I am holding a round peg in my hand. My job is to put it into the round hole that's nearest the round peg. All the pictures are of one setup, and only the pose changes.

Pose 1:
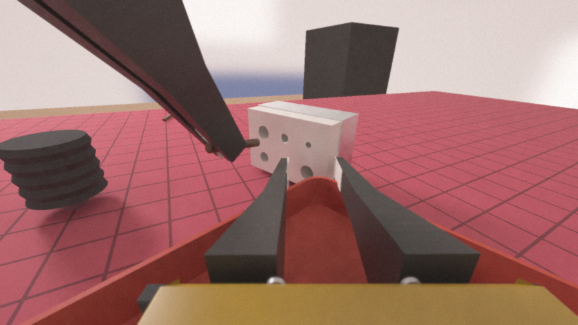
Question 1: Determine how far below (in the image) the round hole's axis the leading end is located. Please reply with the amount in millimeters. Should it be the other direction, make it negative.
-4.0

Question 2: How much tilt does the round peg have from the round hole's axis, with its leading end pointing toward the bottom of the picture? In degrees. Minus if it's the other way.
9

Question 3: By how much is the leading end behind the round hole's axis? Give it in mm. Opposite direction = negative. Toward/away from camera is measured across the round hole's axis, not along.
-2.1

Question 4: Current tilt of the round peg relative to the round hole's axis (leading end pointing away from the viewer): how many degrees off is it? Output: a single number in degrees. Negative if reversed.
5
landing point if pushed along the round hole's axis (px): (284, 132)
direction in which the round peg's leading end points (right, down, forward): [0.60, -0.16, 0.79]

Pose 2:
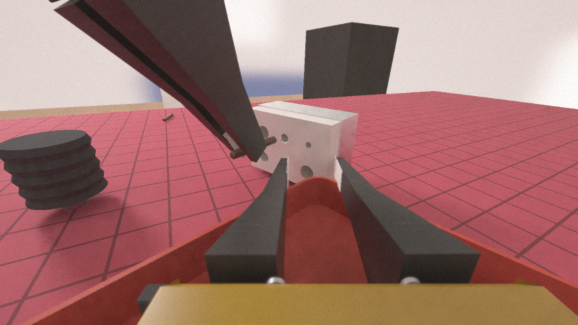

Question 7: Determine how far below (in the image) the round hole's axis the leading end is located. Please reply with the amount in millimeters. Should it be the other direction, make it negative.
-1.9

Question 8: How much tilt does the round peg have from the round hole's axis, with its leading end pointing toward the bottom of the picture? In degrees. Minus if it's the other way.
0

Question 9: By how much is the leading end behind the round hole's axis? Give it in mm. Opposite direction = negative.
0.1

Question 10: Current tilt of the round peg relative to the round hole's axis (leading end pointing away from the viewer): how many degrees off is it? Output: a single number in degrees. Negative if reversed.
-3
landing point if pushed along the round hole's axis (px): (283, 136)
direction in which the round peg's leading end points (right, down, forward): [0.66, -0.34, 0.67]

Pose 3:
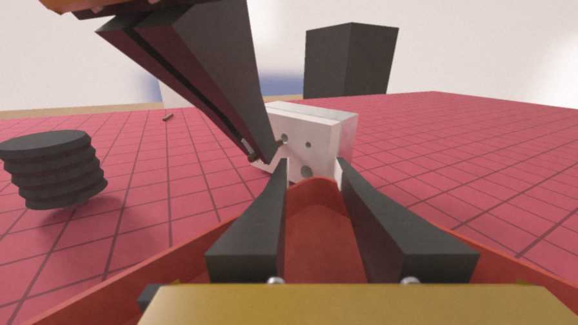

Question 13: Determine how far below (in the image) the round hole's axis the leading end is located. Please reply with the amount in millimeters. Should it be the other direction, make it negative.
2.0

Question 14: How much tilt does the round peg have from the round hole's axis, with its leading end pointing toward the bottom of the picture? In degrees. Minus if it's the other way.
-4

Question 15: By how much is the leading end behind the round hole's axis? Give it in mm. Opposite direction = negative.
4.6

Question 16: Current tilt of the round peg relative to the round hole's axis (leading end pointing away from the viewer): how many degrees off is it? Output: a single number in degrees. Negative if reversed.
7
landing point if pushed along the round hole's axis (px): (281, 142)
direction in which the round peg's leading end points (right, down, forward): [0.50, -0.36, 0.79]

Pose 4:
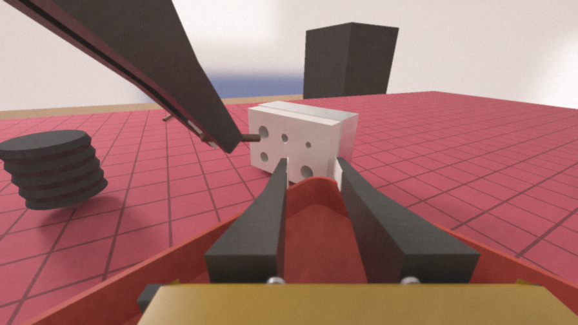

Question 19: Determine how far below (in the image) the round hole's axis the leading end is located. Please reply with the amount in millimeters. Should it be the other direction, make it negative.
-6.3

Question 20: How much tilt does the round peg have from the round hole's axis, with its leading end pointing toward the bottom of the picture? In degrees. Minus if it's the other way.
17

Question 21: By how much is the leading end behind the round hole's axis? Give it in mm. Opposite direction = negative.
-2.7

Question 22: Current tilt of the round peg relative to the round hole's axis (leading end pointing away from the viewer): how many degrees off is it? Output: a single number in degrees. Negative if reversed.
-11
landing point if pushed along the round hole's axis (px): (283, 129)
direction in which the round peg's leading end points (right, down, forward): [0.81, -0.05, 0.58]

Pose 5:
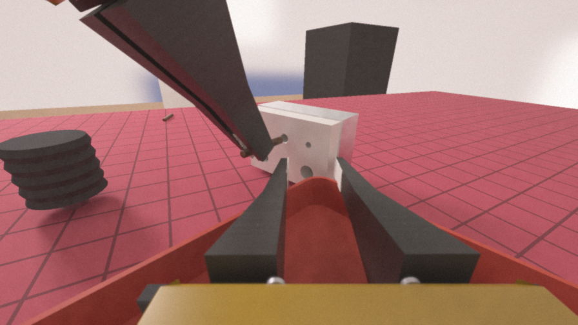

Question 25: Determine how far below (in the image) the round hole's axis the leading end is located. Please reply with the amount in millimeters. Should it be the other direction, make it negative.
0.0

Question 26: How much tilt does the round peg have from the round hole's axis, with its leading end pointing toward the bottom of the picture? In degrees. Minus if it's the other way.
0

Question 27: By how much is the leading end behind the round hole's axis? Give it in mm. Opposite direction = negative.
0.0

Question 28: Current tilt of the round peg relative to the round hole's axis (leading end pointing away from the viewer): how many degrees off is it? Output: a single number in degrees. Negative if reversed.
0
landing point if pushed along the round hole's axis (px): (284, 138)
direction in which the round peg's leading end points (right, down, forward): [0.62, -0.32, 0.72]

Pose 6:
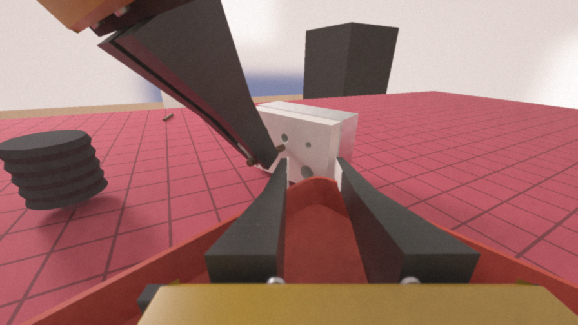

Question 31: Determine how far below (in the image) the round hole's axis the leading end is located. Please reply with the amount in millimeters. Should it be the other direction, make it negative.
6.2

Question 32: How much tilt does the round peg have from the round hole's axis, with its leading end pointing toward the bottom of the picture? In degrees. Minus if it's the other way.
-1

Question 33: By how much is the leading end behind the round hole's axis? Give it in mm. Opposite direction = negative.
4.1

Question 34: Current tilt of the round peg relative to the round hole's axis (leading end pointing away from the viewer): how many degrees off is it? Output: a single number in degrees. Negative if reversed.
2
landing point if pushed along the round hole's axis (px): (283, 147)
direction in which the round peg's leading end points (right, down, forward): [0.58, -0.33, 0.74]

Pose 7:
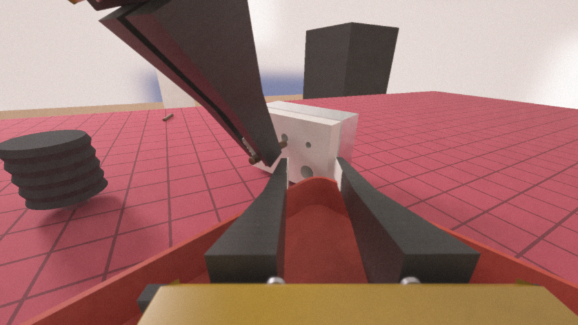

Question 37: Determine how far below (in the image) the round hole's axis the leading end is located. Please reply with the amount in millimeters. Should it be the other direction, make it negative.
3.8

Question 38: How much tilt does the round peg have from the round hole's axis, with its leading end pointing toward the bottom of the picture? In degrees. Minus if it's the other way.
-4

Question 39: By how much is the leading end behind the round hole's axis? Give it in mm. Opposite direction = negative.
-1.0

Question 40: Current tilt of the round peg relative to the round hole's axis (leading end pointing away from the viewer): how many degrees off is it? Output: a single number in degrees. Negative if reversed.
3
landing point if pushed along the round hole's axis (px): (286, 142)
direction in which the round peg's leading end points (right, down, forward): [0.55, -0.37, 0.75]

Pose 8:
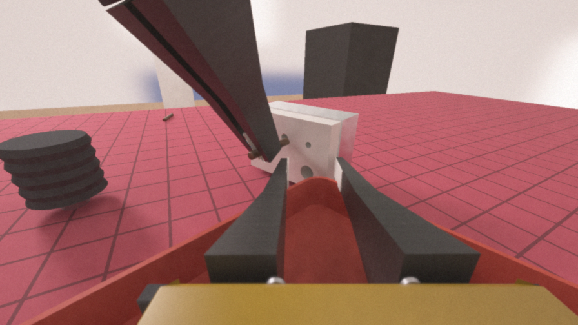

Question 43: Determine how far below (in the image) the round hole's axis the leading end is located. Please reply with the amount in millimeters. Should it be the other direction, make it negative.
2.9

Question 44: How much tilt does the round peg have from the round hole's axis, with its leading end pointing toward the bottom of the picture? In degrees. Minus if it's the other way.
0

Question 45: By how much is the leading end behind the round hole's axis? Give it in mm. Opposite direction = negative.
-2.7

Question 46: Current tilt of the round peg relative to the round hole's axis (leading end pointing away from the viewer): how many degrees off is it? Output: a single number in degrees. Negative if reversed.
0
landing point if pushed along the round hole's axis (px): (287, 140)
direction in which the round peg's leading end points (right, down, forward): [0.62, -0.32, 0.72]
